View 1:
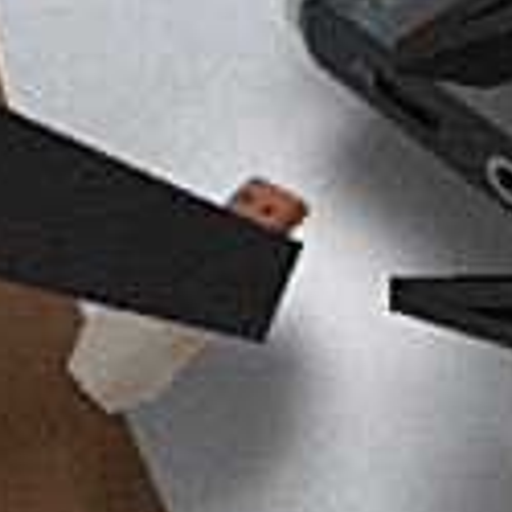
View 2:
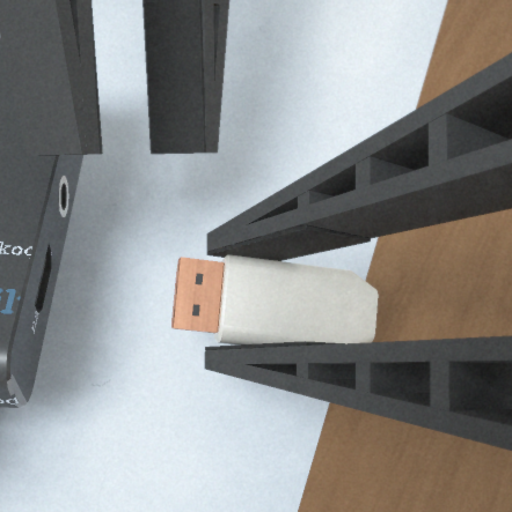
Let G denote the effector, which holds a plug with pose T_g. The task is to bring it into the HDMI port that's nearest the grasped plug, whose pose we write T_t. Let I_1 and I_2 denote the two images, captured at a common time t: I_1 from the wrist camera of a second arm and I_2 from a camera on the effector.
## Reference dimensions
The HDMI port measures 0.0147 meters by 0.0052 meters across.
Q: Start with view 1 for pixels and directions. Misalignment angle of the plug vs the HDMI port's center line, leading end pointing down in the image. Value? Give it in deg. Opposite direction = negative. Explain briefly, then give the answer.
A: Leading end at (284, 195)
30 mm back along its center line: (142, 336)
If it were straight, that would be at (130, 320)
The difference has a component of 19.8 px down in the image
At about 6.97 px/mm, that's 19.8 / 6.97 = 2.8 mm
Its rear end leans asin(2.8 / 30) = 5° that way, so its leading end points up in the image
So: -5

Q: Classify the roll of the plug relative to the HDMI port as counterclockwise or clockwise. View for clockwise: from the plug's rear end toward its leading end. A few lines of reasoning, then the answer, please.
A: Across its leading end, its midline runs from (277, 185) to (292, 206)
Matched to the HDMI port, that would run from (282, 188) to (287, 202)
So it's rolled about 28° counterclockwise
So: counterclockwise

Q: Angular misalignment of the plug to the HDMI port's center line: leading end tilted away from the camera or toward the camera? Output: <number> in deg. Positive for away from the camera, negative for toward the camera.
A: -6

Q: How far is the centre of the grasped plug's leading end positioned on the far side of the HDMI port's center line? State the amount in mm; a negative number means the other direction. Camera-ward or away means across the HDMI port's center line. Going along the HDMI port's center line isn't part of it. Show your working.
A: View 1: leading end at (284, 195), HDMI port at (405, 102)
View 2: leading end at (174, 293), HDMI port at (44, 280)
Let g be the gap along the axis, d the offset away from view 1's camera, and s the offset downward in view 1
s ≈ -0.1 mm
In view 1 it looks 22.9 mm out along the axis: 0.88 g + 0.47 d = 22.9
In view 2 it looks 1.0 mm across the axis (down is positive): 0.91 d - 0.42 s = 1.0
Solving: g = 25.5 mm, d = 1.1 mm
So: 1.1
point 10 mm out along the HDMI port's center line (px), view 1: (360, 137)
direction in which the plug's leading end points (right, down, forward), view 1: [0.66, -0.68, 0.32]
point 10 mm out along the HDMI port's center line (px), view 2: (96, 283)
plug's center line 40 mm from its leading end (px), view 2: (365, 315)
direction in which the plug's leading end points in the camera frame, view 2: [-0.98, -0.10, -0.18]
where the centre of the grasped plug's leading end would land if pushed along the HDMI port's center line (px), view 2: (44, 285)
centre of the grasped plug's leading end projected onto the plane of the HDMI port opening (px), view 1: (402, 104)
